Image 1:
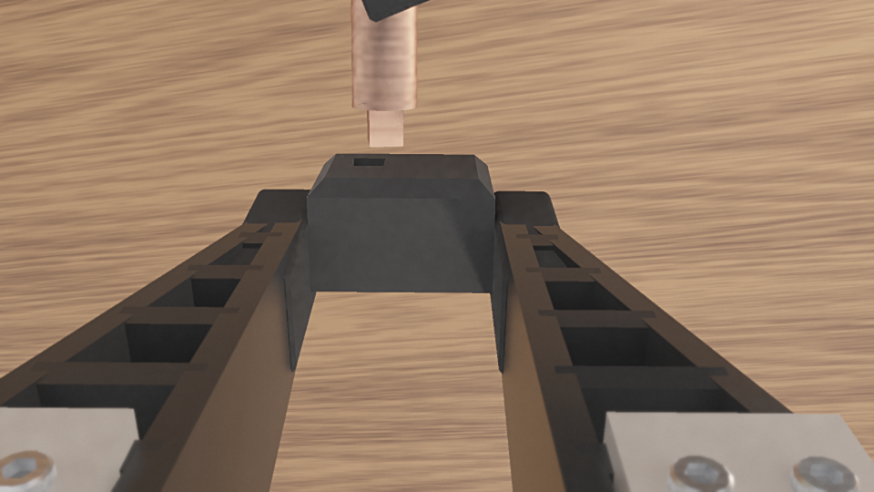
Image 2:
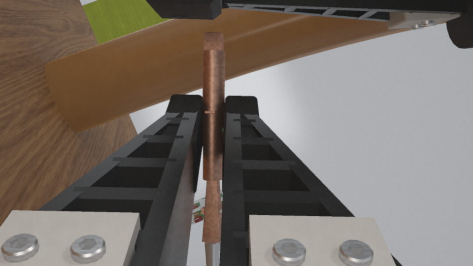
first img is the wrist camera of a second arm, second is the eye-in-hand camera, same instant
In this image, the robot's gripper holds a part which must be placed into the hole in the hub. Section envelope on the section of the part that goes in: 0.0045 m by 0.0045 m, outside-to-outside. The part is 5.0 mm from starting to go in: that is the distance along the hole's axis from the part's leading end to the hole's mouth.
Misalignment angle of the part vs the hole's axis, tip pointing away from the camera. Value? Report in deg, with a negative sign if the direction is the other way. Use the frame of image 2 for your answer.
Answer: 1
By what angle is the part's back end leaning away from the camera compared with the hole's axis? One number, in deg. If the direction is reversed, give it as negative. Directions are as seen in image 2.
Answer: -1
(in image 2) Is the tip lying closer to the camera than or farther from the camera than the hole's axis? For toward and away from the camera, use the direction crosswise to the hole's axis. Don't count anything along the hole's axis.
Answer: closer
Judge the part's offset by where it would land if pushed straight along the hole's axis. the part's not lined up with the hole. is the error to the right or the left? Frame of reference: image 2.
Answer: to the right
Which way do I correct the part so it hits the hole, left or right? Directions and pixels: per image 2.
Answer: left
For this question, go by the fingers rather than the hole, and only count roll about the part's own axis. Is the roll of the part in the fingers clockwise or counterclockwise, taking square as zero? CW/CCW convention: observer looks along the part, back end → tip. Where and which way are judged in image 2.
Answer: counterclockwise
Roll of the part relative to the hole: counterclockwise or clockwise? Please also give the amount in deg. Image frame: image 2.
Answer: counterclockwise, 8°
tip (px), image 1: (385, 143)
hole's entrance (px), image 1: (368, 162)
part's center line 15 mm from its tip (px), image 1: (384, 28)
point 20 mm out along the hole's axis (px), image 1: (365, 22)
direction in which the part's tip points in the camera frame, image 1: [-0.02, 0.94, 0.34]
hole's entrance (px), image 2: (179, 15)
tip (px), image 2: (213, 33)
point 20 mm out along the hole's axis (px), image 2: (178, 88)
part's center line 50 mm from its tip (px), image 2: (213, 216)
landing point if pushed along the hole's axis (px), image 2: (214, 14)
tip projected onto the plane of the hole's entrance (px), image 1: (385, 179)
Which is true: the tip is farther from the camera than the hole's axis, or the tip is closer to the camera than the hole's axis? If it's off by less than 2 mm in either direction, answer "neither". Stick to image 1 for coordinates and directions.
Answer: closer
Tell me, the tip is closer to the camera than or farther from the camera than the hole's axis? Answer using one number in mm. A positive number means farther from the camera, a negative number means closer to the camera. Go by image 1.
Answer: -10
